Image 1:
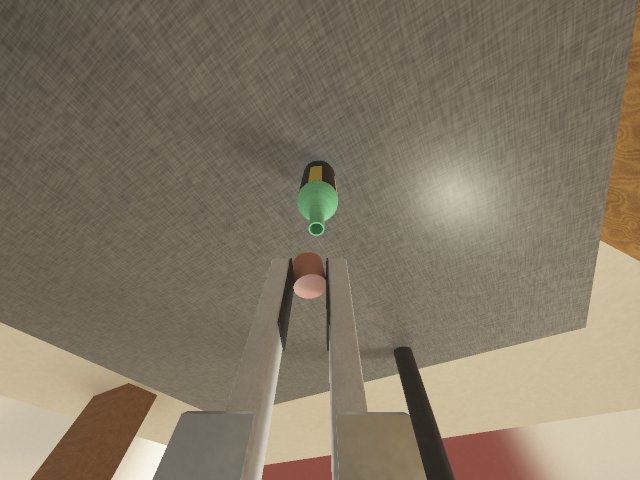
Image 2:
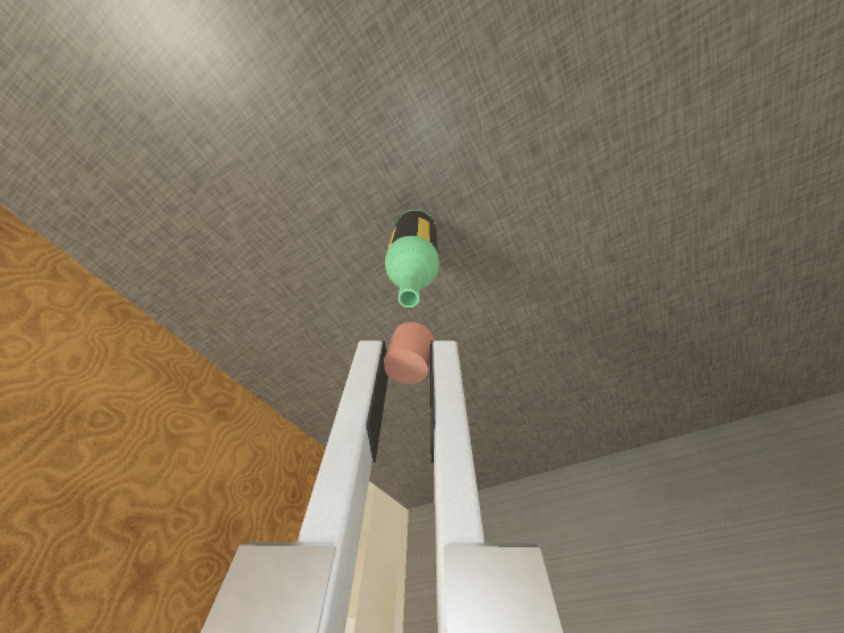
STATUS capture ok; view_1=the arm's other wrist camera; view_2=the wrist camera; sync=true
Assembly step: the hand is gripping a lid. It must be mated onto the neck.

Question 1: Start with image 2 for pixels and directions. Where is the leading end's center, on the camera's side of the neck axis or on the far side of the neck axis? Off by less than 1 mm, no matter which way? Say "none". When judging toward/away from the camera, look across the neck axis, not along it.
camera's side

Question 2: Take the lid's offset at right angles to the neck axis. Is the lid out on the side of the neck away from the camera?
No

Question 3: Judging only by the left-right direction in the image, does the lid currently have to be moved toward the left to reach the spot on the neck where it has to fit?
Yes

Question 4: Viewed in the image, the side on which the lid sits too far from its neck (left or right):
Right

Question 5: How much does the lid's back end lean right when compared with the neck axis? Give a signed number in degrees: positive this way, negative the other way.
-8

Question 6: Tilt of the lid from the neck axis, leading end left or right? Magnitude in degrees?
8° right
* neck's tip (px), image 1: (316, 229)
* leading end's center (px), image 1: (307, 264)
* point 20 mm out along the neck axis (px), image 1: (315, 243)
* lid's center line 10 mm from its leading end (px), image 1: (309, 275)
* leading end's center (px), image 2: (413, 338)
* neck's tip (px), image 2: (408, 298)
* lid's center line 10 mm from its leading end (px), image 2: (409, 352)
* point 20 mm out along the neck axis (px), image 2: (406, 317)
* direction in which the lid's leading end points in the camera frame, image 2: [0.15, -0.55, 0.82]
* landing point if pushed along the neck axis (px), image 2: (416, 296)
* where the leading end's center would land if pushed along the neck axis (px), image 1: (310, 230)
